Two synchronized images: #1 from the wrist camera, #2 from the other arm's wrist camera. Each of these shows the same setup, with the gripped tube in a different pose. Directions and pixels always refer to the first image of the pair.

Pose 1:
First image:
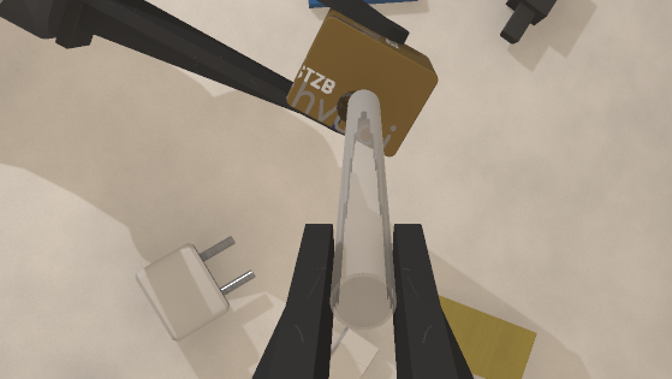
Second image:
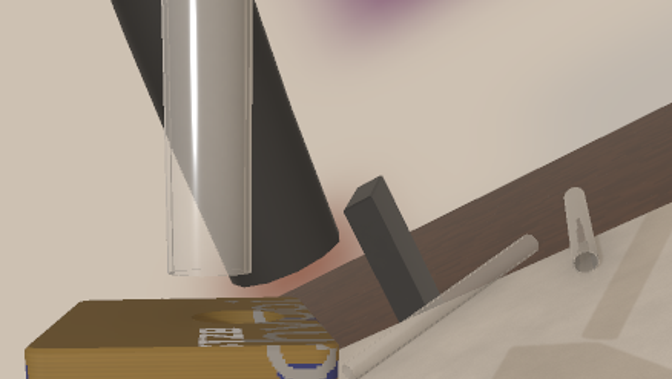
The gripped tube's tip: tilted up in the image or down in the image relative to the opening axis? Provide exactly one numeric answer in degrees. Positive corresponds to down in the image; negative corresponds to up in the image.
0.0
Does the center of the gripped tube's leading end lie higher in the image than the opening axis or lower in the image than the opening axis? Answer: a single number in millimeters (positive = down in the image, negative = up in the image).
-2.3
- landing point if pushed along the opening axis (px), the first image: [363, 101]
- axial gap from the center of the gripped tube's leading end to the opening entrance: 5.5 mm

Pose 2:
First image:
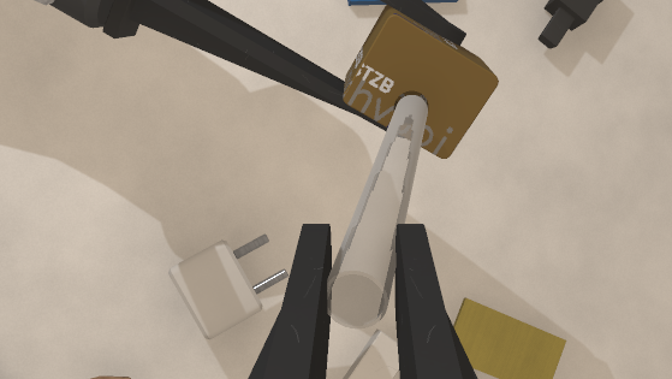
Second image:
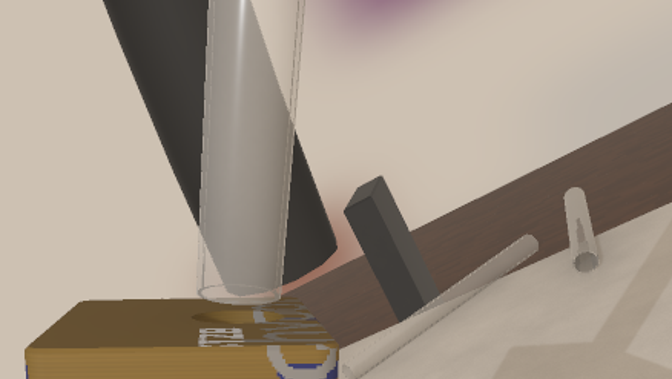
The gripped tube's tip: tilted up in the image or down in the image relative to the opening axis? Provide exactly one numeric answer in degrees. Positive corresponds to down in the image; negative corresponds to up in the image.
0.8
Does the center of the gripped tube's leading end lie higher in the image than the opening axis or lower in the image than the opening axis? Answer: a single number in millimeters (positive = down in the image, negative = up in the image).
0.1
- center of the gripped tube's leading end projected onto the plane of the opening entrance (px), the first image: [411, 108]
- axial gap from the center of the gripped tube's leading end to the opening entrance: 2.9 mm

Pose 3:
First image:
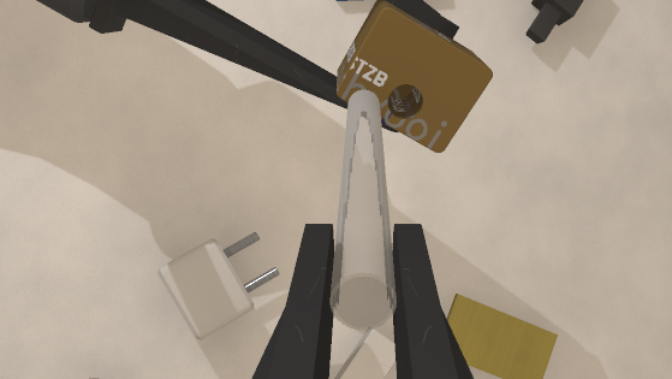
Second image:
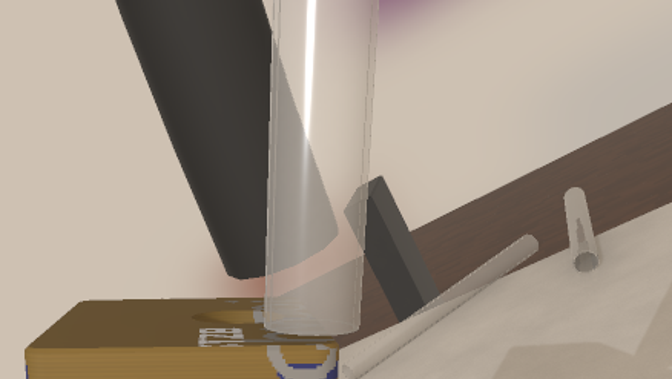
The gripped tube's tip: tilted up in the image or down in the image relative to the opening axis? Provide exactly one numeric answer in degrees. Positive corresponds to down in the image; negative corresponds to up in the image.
0.0
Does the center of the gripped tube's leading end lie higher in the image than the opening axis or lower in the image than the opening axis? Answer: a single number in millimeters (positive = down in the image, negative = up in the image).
1.1
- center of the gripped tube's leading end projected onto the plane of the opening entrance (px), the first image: [363, 105]
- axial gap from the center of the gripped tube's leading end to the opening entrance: 0.3 mm
